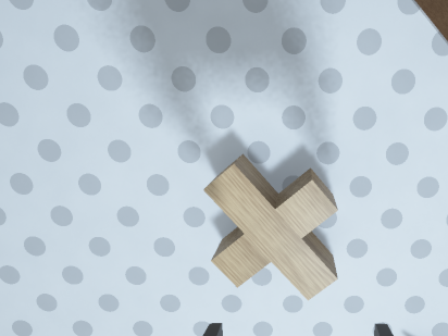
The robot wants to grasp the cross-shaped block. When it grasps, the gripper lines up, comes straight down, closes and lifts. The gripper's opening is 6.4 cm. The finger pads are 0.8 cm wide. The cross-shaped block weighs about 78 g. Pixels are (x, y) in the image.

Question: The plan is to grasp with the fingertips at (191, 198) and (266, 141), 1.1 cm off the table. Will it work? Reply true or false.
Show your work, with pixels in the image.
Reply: Way in: clear.
The fingers overlap it by 2.2 cm from their tips.
Width at the pads: 2.5 cm
Once gripped, the pads press on it head-on.
Weight: about 78 g
Center of mass: (275, 226), 4.8 cm horizontally from the middle of where it's gripped
The pads can hold that.
Answer: true
